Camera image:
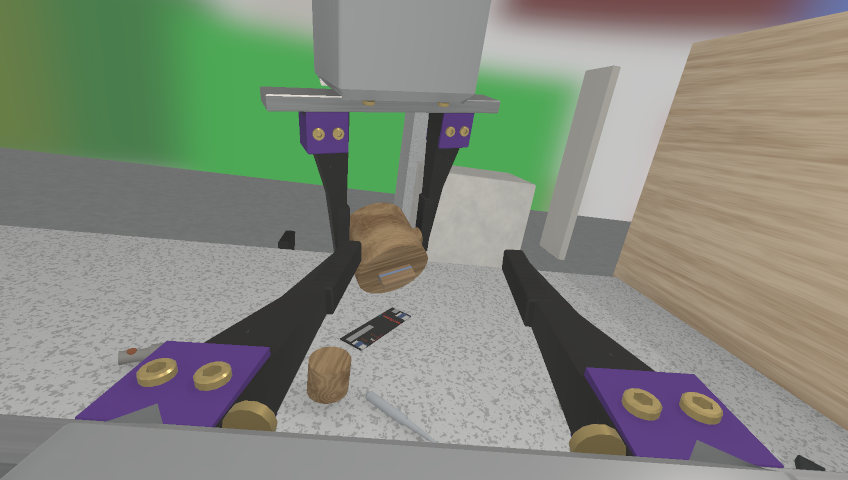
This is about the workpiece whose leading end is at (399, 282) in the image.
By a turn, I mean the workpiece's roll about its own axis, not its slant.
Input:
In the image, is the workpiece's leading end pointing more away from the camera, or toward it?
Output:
Toward

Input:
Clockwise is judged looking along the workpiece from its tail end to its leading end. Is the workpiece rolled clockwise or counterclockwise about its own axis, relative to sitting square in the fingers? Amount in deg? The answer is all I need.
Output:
8 deg clockwise
